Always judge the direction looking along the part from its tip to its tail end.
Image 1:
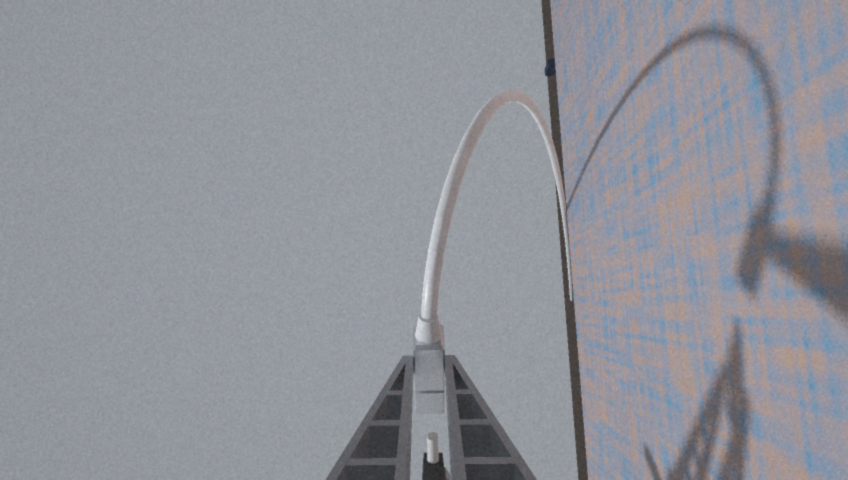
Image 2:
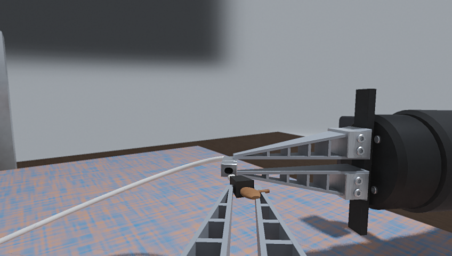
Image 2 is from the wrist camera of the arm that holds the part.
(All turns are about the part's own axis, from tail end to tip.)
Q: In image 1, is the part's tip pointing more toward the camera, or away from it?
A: toward
